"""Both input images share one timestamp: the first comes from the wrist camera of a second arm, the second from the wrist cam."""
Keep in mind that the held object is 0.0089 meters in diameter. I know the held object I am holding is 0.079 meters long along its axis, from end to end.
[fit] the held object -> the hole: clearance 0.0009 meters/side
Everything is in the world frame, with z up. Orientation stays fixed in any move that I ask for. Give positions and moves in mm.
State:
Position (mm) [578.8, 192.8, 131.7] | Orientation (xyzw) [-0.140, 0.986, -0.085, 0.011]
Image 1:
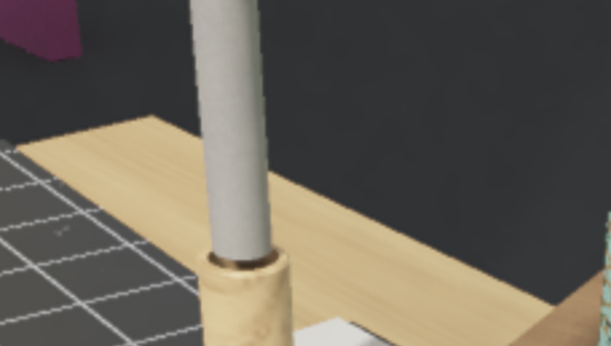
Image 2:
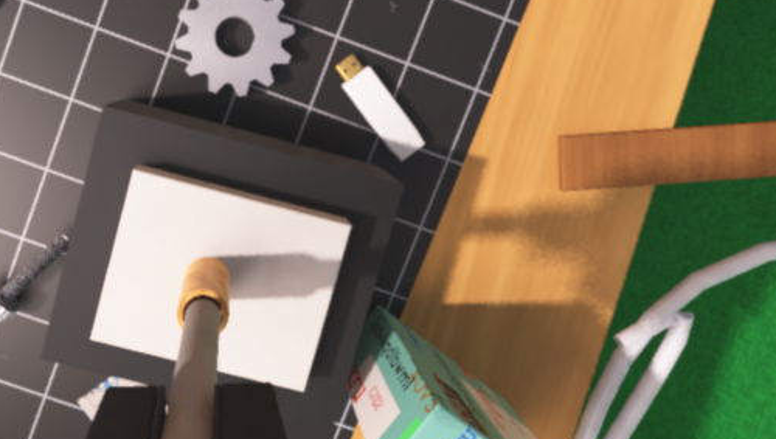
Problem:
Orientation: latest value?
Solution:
[-0.140, 0.986, -0.085, 0.011]

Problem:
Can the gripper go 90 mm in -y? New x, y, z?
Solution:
[578.8, 102.8, 131.7]
